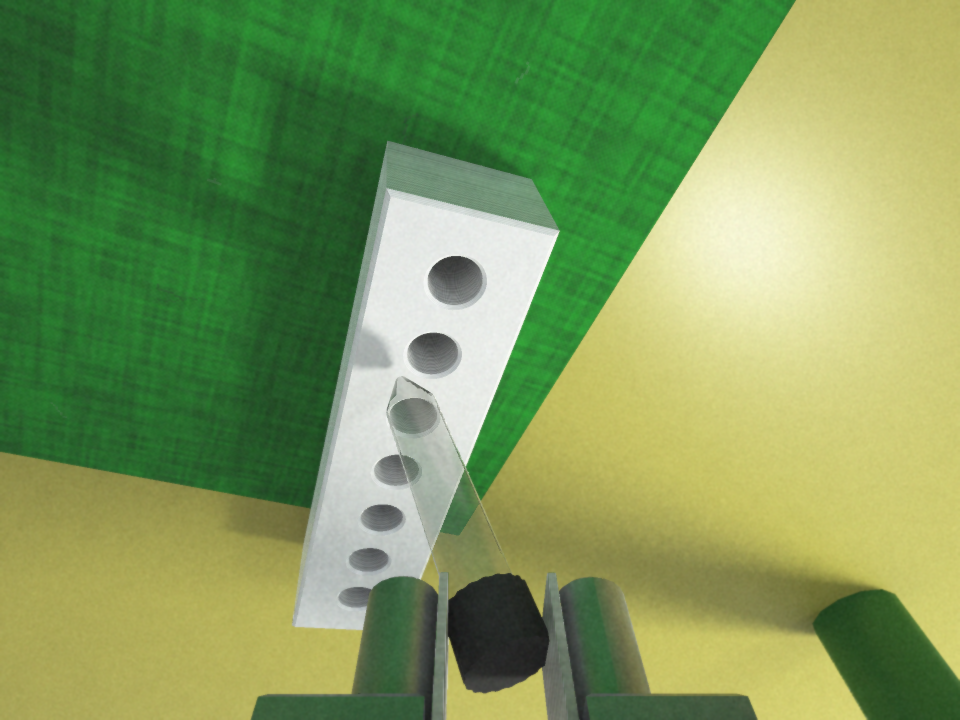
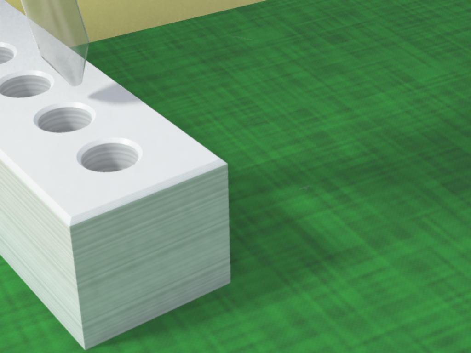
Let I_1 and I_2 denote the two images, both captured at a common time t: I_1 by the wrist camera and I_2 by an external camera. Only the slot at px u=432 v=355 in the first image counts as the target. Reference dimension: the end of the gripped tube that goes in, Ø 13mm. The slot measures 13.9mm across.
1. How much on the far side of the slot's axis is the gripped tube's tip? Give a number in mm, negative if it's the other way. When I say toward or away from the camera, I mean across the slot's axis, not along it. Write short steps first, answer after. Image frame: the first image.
The first image: tip at (401, 381), slot at (432, 355)
The second image: tip at (76, 82), slot at (64, 117)
Let g be the gap along the axis, d the offset away from the first image's camera, and s the offset to the right in the first image
s ≈ -8.8 mm
In the first image it looks 5.8 mm out along the axis: 0.59 g + 0.81 d + 0.04 s = 5.8
In the second image it looks 8.6 mm out along the axis: 0.87 g + 0.37 d - 0.32 s = 8.6
Solving: g = 5.0 mm, d = 4.0 mm
Answer: 4.0
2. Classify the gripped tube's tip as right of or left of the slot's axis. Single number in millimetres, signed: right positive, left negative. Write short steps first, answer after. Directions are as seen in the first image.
Tip at (401, 381), slot at (432, 355)
Gap along the axis ≈ 4.9 mm
Pushed straight in, it lands at (400, 369)
Its miss has a component of 32.6 px left
Scale that way ≈ 3.72 px/mm
Offset = 32.6 / 3.72 = 8.8 mm
Answer: -8.8
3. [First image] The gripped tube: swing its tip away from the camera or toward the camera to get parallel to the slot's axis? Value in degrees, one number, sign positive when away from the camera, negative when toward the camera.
1
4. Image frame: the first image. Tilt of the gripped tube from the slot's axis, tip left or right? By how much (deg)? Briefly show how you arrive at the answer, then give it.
Tip at (401, 381)
50 mm back along its center line: (457, 529)
If it were straight, that would be at (404, 536)
The difference has a component of 54.1 px right
At about 5.03 px/mm, that's 54.1 / 5.03 = 10.8 mm
Its rear end leans asin(10.8 / 50) = 12° that way, so its tip points left
Answer: Left, 12°
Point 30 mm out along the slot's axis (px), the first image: (439, 432)
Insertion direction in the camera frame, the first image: [-0.12, -0.59, 0.80]
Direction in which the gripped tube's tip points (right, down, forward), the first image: [-0.33, -0.57, 0.75]
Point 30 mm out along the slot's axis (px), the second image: (51, 8)
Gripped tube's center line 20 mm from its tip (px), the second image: (55, 18)
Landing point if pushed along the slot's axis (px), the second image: (78, 99)
